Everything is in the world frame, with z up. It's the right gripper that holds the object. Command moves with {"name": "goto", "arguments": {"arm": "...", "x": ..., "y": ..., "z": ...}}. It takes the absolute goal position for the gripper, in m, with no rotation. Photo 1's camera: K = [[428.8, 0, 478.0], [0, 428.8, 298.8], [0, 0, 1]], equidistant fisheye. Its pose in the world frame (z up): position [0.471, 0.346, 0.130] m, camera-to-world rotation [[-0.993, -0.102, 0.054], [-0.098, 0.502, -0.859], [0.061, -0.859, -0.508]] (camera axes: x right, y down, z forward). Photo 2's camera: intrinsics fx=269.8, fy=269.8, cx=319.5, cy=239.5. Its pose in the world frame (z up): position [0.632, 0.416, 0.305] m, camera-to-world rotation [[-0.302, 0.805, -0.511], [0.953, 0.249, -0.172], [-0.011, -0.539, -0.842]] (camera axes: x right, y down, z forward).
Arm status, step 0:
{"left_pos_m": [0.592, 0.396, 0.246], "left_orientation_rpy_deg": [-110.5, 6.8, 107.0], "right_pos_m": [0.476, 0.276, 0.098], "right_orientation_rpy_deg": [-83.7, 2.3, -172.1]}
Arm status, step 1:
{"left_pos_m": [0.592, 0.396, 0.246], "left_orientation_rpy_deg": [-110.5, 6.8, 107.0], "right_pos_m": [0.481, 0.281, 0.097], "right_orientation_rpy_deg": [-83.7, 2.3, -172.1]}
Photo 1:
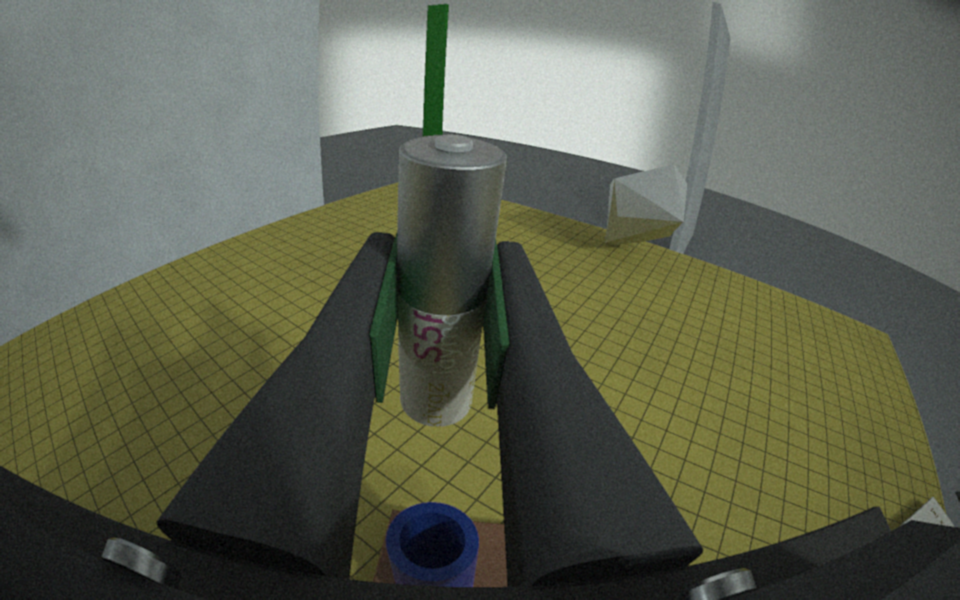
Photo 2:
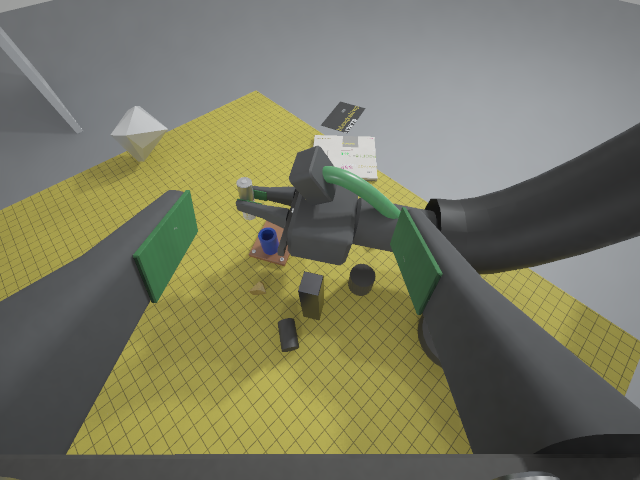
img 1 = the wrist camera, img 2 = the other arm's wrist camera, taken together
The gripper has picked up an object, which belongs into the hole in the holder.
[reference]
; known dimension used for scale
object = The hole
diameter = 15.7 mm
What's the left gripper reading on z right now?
0.246
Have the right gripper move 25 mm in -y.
{"name": "goto", "arguments": {"arm": "right", "x": 0.481, "y": 0.256, "z": 0.097}}
